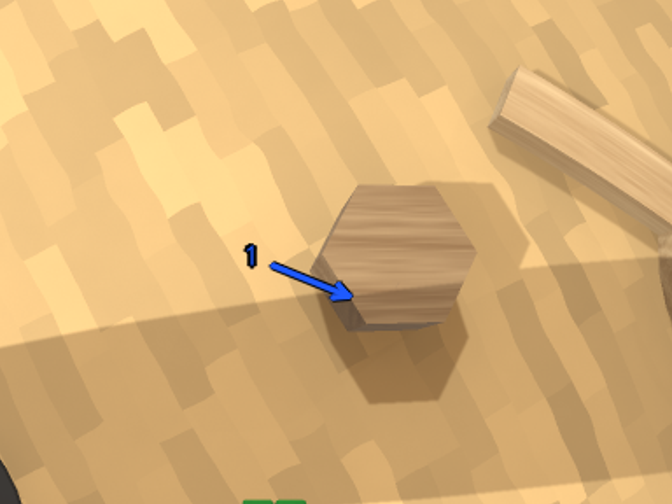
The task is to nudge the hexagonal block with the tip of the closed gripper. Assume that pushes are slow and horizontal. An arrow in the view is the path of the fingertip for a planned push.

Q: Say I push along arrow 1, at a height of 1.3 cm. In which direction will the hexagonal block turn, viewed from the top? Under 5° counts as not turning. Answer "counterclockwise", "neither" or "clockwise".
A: counterclockwise
